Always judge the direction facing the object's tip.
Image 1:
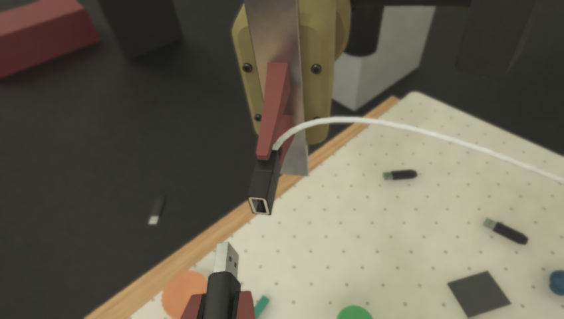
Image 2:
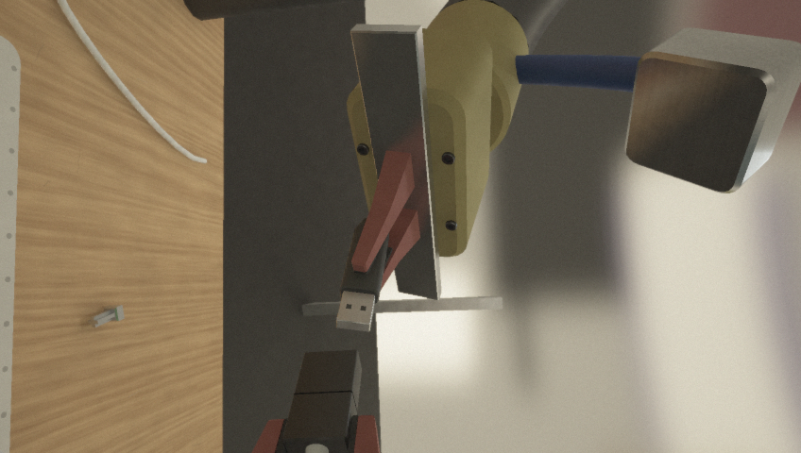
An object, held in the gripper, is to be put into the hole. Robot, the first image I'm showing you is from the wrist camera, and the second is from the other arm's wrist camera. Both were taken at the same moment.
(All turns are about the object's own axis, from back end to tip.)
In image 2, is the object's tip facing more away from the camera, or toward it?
toward
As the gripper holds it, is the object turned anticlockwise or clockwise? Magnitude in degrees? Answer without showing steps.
10° clockwise
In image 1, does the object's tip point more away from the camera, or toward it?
away
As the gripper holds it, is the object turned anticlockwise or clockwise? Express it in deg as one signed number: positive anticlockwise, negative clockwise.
-10
